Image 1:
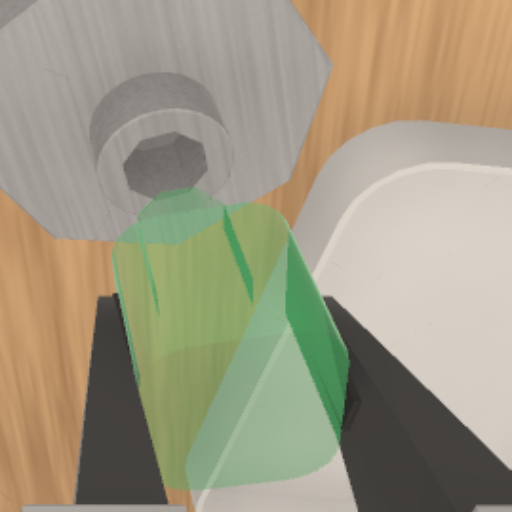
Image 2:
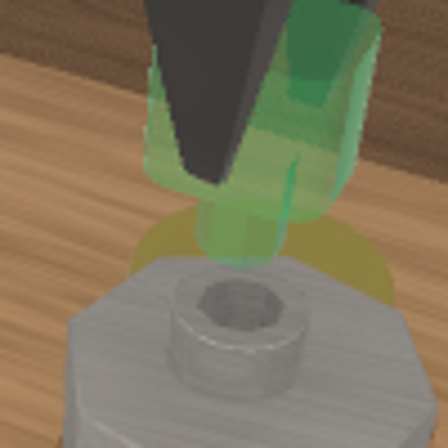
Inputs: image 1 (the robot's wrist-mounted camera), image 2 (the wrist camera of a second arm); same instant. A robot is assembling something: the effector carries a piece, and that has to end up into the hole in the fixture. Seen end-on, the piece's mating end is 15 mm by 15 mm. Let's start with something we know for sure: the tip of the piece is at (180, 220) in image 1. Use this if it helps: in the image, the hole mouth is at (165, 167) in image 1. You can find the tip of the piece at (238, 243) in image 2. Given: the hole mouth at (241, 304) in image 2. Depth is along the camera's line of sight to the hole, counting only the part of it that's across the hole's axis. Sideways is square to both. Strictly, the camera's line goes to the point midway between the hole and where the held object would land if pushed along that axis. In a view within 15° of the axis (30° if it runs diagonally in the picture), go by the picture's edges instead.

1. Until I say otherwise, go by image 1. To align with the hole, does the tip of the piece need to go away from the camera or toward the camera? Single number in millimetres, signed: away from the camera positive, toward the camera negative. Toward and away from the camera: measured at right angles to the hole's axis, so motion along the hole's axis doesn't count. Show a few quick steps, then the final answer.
Image 1: tip at (180, 220), hole at (165, 167)
Image 2: tip at (238, 243), hole at (241, 304)
Let g be the gap along the axis, d the offset away from image 1's camera, and s the offset to the right in image 1
s ≈ -0.2 mm
In image 1 it looks 9.8 mm out along the axis: 0.63 g + 0.78 d = 9.8
In image 2 it looks -2.0 mm across the axis (right is positive): -0.99 d - 0.11 s = -2.0
Solving: g = 13.0 mm, d = 2.0 mm
So: -2.0
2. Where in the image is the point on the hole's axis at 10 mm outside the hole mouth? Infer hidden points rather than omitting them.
(175, 200)
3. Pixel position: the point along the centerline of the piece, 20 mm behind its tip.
(205, 300)
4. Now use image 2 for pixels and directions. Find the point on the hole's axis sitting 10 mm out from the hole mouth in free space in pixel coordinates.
(247, 260)
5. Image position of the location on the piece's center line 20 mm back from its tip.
(252, 147)
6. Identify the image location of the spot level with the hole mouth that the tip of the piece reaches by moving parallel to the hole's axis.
(231, 301)
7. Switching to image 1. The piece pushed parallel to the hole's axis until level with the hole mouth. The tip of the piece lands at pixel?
(166, 175)
